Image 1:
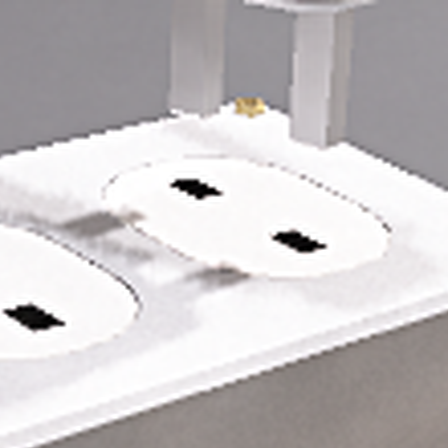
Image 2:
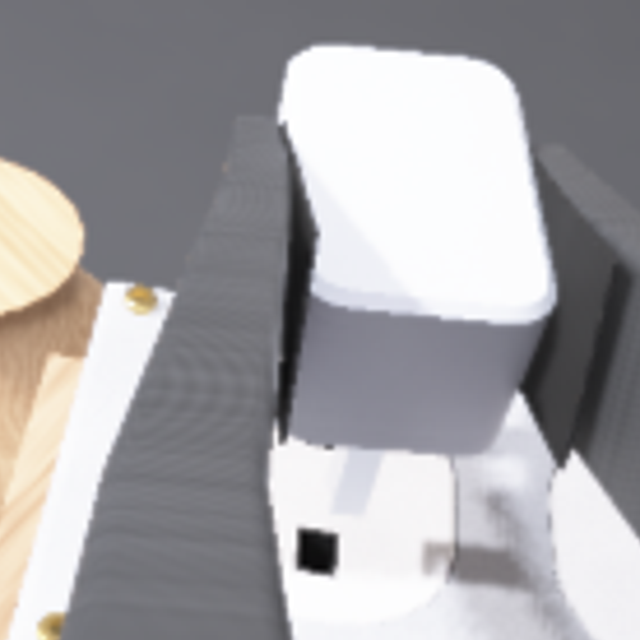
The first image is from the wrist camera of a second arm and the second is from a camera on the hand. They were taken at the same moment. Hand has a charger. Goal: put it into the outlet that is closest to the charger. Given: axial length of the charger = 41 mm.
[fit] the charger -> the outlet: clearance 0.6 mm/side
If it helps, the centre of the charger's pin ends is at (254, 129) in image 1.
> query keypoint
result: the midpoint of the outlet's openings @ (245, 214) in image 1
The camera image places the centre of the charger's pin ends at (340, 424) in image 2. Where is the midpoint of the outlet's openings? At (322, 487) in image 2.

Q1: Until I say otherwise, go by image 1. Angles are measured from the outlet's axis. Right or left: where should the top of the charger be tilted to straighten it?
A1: right
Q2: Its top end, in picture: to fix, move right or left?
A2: right
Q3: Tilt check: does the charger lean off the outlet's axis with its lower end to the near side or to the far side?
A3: near side
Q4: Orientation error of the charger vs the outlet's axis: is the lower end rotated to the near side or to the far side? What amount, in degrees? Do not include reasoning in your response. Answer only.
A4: 4° to the near side
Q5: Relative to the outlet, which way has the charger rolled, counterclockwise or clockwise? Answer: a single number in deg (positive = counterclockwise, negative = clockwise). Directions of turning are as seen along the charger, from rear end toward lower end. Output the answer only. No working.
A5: 7
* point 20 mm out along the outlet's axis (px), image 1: (263, 66)
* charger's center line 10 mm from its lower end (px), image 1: (258, 50)
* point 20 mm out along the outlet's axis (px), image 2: (353, 372)
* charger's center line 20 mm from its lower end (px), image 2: (373, 310)
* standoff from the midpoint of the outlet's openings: 12 mm
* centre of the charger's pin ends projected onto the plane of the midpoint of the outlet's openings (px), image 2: (322, 489)
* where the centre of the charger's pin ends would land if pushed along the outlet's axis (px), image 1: (244, 213)
